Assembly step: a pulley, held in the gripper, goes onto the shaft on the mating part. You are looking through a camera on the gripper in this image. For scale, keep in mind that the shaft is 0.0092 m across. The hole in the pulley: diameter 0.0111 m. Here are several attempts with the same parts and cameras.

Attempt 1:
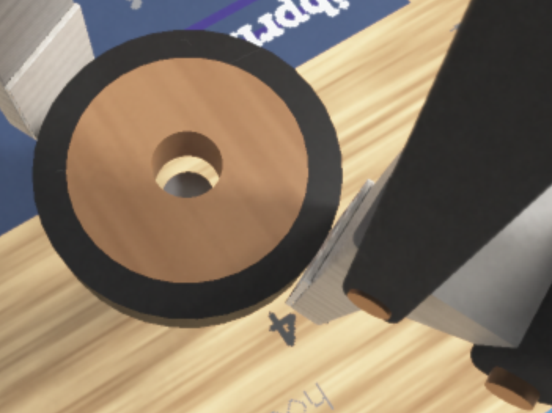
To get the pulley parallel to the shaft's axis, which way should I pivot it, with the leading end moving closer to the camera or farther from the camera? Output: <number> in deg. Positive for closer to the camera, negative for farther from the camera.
-0.2

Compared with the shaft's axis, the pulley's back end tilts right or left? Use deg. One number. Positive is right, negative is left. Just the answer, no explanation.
-0.1

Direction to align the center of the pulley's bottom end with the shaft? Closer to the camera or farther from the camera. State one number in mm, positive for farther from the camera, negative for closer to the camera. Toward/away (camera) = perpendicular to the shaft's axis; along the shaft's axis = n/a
0

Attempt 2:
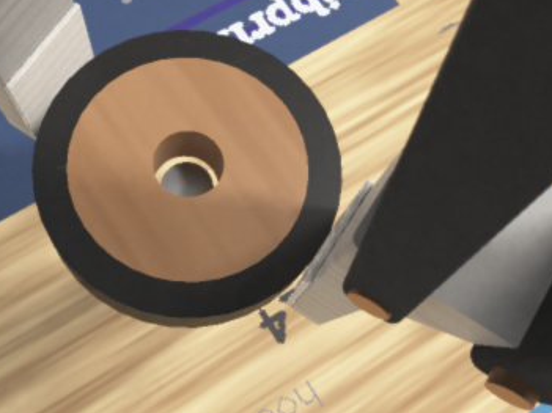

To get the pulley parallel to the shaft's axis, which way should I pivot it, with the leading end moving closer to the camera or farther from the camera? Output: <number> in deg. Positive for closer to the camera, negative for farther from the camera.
-0.2

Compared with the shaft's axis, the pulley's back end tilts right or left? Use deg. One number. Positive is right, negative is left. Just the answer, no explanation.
0.1

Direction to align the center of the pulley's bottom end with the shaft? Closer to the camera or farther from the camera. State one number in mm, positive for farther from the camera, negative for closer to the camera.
1

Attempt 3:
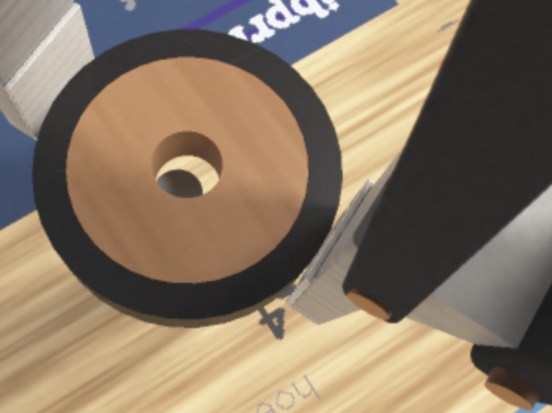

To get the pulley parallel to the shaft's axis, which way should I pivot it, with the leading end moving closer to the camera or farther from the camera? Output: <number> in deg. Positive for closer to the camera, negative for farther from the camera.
0.0

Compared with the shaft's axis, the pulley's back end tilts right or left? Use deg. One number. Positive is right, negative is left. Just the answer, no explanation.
0.0

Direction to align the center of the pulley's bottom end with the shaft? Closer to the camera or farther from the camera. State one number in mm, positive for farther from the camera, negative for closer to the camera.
2

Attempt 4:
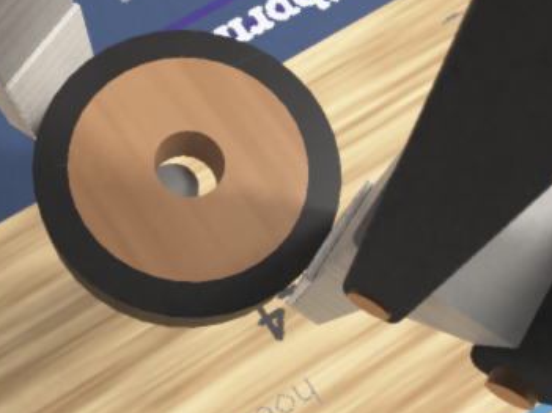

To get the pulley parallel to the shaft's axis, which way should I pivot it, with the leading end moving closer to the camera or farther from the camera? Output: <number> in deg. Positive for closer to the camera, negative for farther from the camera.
-0.8

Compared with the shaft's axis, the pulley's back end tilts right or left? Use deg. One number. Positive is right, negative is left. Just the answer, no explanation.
5.4

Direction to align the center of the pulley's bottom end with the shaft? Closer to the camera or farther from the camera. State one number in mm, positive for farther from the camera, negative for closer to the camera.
1
